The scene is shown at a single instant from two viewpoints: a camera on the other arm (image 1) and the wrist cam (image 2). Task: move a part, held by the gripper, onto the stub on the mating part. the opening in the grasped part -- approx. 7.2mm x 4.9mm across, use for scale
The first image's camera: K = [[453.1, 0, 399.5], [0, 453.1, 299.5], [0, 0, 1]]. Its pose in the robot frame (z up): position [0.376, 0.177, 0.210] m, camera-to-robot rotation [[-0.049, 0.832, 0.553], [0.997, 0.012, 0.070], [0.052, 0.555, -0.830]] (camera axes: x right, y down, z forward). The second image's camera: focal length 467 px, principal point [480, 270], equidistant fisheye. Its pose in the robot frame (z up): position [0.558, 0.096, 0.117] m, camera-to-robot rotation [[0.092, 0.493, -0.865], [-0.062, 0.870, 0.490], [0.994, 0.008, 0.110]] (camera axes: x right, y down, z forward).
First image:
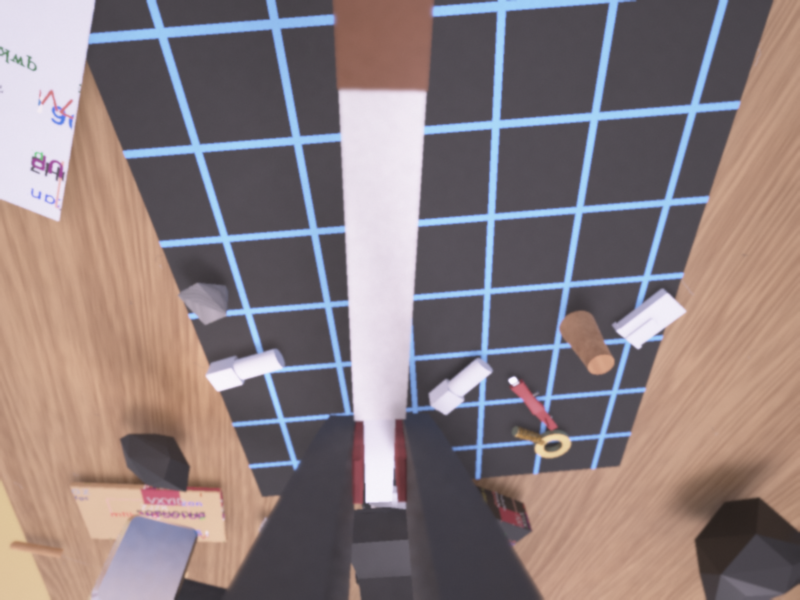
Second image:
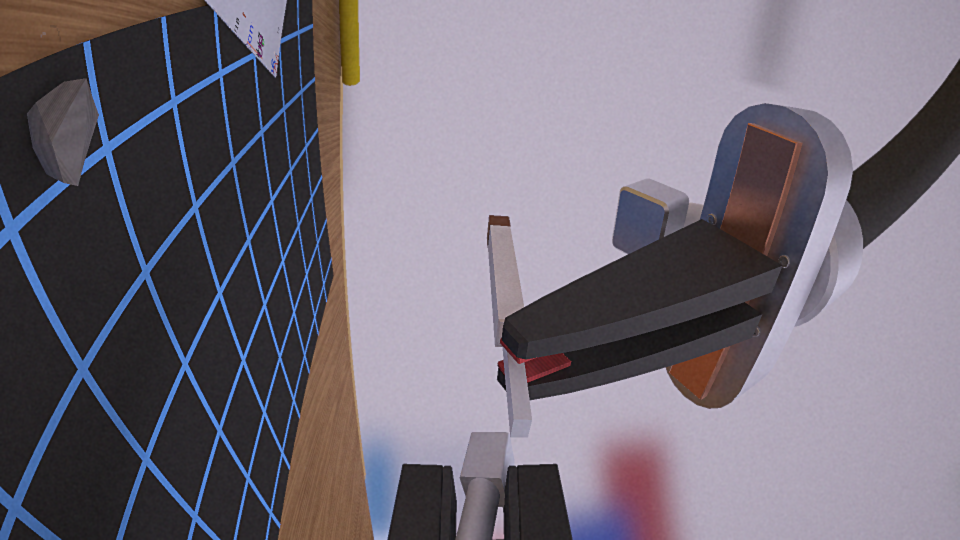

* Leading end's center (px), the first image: [392, 476]
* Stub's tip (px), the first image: [378, 493]
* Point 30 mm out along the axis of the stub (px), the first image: [378, 545]
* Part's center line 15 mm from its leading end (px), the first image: [390, 494]
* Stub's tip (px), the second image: [521, 428]
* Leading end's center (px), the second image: [493, 447]
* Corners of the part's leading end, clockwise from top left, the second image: [470, 430], [509, 431], [515, 462], [478, 461]
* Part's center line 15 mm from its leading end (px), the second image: [483, 497]
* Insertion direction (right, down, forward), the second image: [-0.02, -0.51, 0.86]
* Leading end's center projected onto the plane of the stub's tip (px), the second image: [493, 438]
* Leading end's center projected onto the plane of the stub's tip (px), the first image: [393, 471]
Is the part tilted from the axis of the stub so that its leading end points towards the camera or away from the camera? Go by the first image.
Towards
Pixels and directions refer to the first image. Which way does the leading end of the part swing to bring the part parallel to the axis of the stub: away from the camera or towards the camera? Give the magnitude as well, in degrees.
11° away
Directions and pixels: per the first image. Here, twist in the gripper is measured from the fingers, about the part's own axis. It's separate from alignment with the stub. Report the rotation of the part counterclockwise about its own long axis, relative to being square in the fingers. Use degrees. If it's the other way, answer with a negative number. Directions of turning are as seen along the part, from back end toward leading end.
9
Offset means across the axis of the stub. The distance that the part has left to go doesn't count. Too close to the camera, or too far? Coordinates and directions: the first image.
Too far.
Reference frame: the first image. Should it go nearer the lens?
Yes
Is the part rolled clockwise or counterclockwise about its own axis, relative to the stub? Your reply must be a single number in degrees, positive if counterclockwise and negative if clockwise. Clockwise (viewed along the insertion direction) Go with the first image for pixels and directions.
14
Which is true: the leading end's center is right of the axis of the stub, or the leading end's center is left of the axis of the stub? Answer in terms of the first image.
Right
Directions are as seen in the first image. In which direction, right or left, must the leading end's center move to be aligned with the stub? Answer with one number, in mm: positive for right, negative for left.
-3.7
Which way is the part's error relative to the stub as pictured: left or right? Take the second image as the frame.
Left
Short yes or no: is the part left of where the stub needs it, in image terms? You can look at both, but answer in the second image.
Yes
